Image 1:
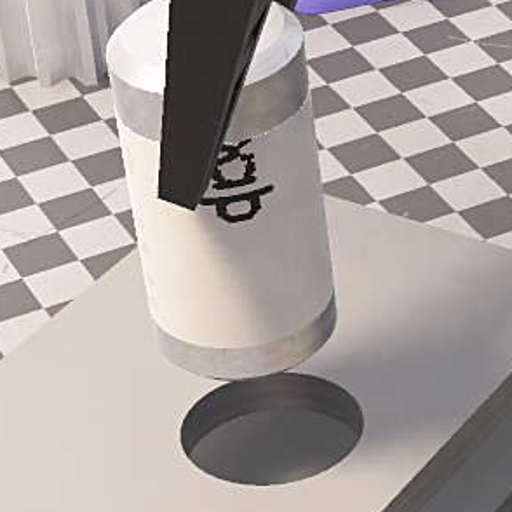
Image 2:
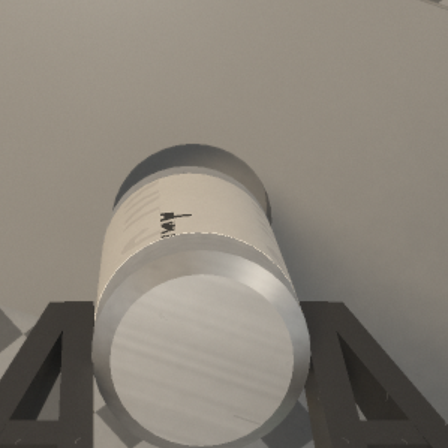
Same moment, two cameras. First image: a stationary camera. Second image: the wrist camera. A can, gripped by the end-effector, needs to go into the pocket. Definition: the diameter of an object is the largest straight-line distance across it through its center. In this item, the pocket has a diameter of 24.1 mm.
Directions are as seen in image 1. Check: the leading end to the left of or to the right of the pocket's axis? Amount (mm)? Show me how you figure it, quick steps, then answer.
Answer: Leading end at [248, 334], pocket at [272, 427]
Gap along the axis ≈ 16.0 mm
Pushed straight in, it lands at [259, 433]
Its miss has a component of 13.4 px left
Scale that way ≈ 7.68 px/mm
Offset = 13.4 / 7.68 = 1.7 mm
Answer: left, 1.7 mm
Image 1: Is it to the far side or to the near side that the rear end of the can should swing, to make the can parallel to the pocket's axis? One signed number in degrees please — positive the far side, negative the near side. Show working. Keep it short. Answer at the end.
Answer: If it were straight, the can would be seen about 55° from end-on
It's seen about 54° from end-on
Its rear end leans 55 - 54 = 1° to the near side, so its leading end points to the far side
Answer: 1
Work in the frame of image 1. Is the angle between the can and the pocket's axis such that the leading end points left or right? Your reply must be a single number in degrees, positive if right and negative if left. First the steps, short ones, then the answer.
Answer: Leading end at [248, 334]
20 mm back along its center line: [228, 204]
If it were straight, that would be at [233, 202]
The difference has a component of 4.5 px left
At about 8.22 px/mm, that's 4.5 / 8.22 = 0.5 mm
Its rear end leans asin(0.5 / 20) = 1° that way, so its leading end points right
Answer: 1
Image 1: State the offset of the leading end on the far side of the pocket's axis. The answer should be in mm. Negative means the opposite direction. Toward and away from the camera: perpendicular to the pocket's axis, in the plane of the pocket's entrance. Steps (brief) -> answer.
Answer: Image 1: leading end at [248, 334], pocket at [272, 427]
Image 2: leading end at [187, 244], pocket at [191, 222]
Let g be the gap along the axis, d the offset away from image 1's camera, and s the offset to the right in image 1
s ≈ -1.7 mm
In image 1 it looks 12.0 mm out along the axis: 0.79 g + 0.61 d = 12.0
In image 2 it looks -1.3 mm across the axis (right is positive): 0.99 d + 0.11 s = -1.3
Solving: g = 16.1 mm, d = -1.1 mm
Answer: -1.1
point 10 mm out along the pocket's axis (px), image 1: [265, 366]
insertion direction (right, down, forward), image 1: [0.03, 0.81, 0.59]
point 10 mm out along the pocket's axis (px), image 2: [195, 241]
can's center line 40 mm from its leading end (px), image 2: [199, 345]
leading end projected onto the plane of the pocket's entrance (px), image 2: [181, 213]
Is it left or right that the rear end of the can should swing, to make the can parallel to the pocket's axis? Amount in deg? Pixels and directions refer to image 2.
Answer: right, 1 degree
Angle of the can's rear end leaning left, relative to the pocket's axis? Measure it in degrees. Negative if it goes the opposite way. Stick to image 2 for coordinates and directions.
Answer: 1
